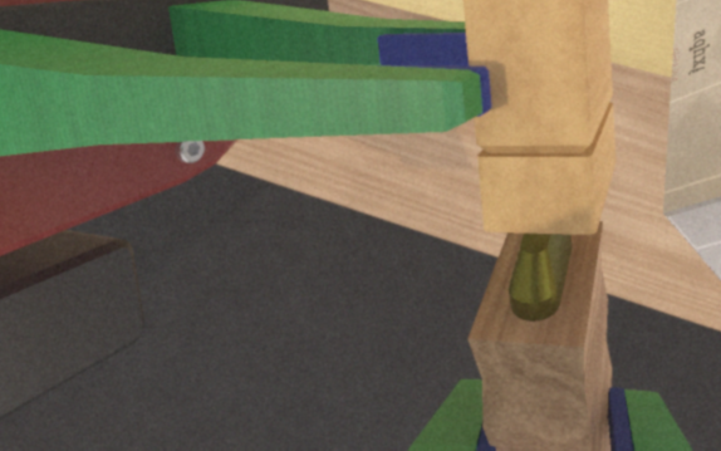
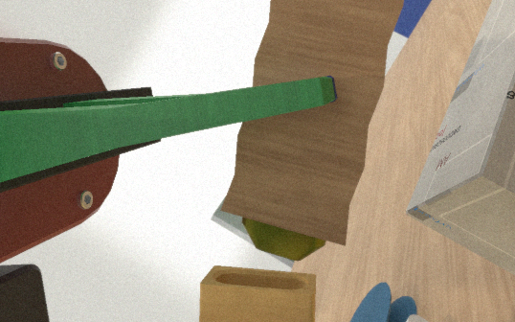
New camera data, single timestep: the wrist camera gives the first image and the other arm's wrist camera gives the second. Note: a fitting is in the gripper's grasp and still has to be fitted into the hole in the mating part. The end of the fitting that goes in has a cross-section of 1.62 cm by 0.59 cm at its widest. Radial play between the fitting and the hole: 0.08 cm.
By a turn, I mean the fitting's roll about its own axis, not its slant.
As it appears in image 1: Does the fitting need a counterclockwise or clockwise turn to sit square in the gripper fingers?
Counterclockwise

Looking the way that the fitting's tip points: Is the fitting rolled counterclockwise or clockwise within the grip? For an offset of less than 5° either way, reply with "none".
Counterclockwise
